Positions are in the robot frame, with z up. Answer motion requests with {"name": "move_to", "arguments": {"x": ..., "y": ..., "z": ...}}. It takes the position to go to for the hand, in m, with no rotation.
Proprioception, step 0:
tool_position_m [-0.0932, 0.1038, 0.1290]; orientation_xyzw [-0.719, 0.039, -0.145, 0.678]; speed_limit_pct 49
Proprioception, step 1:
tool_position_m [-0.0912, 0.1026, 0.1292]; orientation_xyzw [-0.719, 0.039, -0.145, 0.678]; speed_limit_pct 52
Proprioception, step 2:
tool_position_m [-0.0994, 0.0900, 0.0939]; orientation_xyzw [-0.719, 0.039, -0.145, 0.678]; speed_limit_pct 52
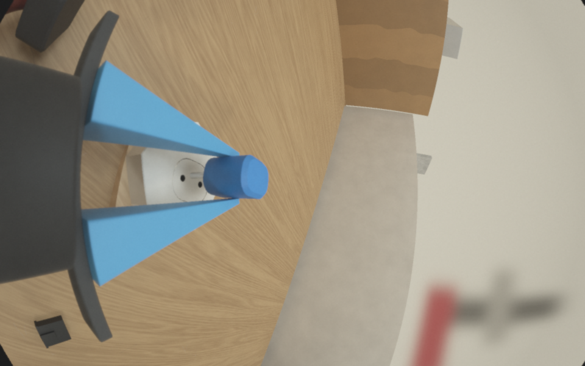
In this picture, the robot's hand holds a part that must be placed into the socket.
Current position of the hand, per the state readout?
[-0.0994, 0.0900, 0.0939]

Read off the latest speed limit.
52%
